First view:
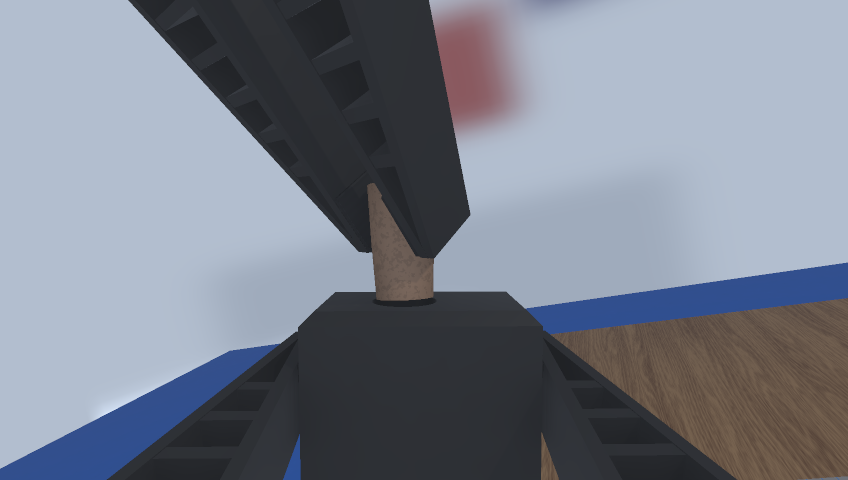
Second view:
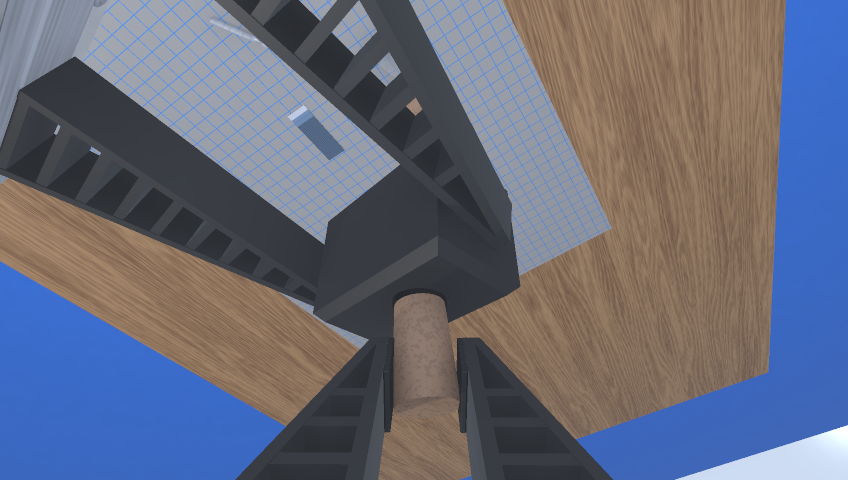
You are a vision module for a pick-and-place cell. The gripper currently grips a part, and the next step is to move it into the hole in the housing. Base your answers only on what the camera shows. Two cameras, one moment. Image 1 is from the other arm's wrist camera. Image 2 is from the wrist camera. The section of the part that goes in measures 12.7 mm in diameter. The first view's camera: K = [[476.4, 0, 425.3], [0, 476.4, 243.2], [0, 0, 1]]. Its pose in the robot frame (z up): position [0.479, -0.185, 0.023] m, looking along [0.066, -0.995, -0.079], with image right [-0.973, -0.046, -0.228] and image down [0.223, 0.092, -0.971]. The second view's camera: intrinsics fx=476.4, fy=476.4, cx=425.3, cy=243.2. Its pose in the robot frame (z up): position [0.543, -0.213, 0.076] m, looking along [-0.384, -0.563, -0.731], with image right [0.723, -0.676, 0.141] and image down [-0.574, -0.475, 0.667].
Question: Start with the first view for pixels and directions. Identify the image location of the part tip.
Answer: (404, 297)

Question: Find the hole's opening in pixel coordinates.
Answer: (404, 300)

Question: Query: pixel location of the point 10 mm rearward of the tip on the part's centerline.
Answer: (402, 248)

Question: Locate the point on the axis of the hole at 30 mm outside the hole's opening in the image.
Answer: (403, 151)

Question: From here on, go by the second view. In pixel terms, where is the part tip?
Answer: (419, 306)

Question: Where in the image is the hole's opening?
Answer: (419, 303)

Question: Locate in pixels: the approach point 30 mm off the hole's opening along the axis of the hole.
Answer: (418, 441)

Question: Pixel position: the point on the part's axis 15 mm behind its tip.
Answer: (424, 369)

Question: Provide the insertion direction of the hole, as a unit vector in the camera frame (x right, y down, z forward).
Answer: [0.00, -0.79, 0.61]

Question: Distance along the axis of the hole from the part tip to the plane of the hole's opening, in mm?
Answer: 1 mm

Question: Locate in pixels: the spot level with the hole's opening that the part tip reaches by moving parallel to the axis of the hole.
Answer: (419, 303)

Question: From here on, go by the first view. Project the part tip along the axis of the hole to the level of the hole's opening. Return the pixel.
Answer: (404, 300)

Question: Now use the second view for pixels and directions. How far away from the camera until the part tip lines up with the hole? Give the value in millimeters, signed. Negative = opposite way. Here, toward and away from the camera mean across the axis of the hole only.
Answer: 0

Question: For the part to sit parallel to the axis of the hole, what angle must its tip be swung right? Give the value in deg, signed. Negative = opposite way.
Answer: 5

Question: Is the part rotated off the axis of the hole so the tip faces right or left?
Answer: Left

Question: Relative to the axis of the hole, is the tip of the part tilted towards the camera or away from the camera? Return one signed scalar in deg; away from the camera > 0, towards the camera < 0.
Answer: -1
